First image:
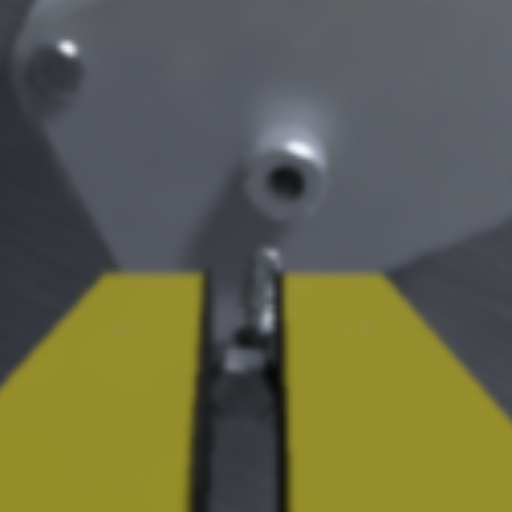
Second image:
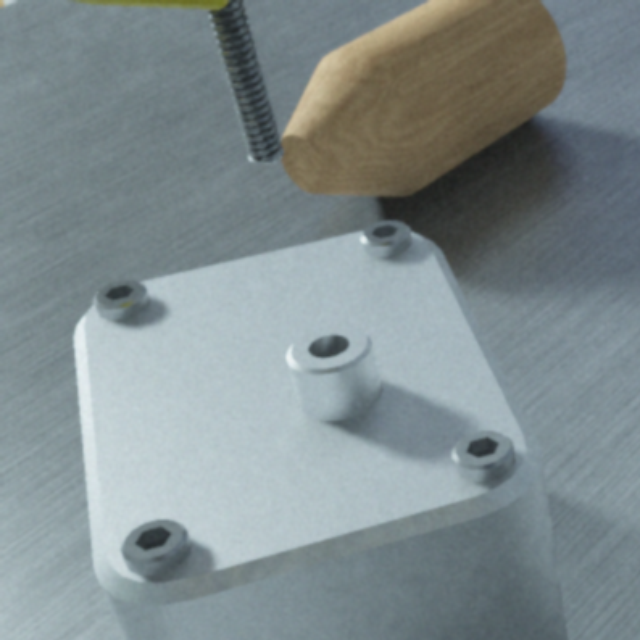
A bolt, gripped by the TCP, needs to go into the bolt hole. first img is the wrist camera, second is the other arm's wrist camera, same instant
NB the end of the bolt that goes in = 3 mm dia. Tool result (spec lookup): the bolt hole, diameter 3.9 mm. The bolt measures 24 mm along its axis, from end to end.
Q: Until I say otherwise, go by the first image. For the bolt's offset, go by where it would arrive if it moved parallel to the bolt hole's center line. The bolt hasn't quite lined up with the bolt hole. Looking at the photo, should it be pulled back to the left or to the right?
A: It should be pulled back to the right.

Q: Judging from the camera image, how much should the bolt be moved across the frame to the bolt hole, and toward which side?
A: 2.1 mm toward the right

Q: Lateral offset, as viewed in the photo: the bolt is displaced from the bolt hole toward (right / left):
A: Left

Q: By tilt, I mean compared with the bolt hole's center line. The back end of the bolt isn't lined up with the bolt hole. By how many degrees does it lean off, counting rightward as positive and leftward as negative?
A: -4°
